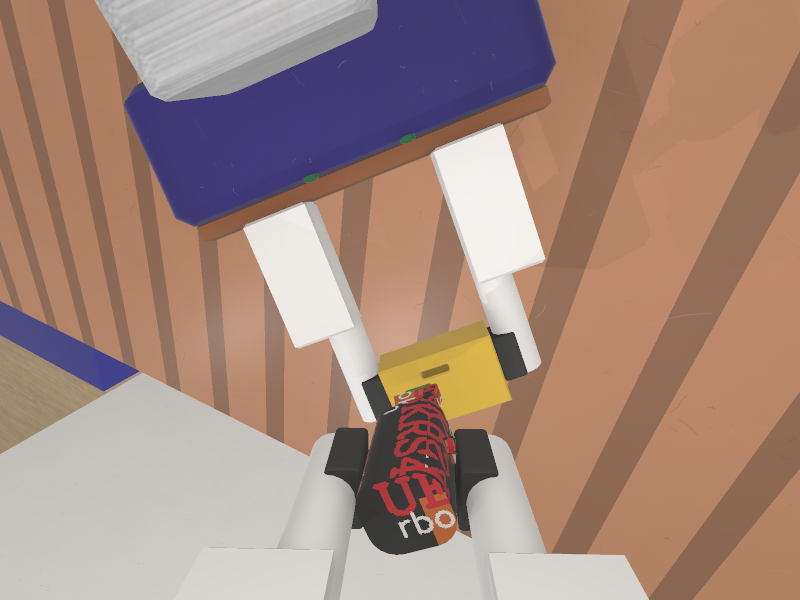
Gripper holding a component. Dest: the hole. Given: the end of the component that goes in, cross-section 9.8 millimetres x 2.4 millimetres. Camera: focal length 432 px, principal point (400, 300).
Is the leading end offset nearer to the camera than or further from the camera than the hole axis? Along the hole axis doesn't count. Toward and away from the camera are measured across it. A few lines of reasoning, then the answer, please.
Leading end at (419, 389), hole at (435, 372)
Gap along the axis ≈ 6.3 mm
Pushed straight in, it lands at (418, 381)
Its miss has a component of 8.0 px further from the camera
Scale that way ≈ 2.53 px/mm
Offset = 8.0 / 2.53 = 3.2 mm
Answer: Further

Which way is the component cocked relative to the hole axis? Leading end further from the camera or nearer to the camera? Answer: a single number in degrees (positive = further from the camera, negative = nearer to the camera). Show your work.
Leading end at (419, 389)
50 mm back along its center line: (408, 488)
If it were straight, that would be at (422, 493)
The difference has a component of 5.9 px nearer to the camera
At about 3.55 px/mm, that's 5.9 / 3.55 = 1.7 mm
Its rear end leans asin(1.7 / 50) = 2° that way, so its leading end points further from the camera
Answer: 2

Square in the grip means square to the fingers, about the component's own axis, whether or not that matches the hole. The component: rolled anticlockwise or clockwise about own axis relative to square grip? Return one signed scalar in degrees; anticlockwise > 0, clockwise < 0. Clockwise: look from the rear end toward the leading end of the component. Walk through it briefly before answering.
Across its leading end, its midline runs from (406, 393) to (431, 385)
Square in the fingers, that would run from (405, 389) to (432, 390)
So it's rolled about 21° anticlockwise
Answer: 21

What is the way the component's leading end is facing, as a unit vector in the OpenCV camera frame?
[0.09, -0.26, 0.96]

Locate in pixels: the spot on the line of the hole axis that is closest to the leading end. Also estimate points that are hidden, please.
(436, 380)
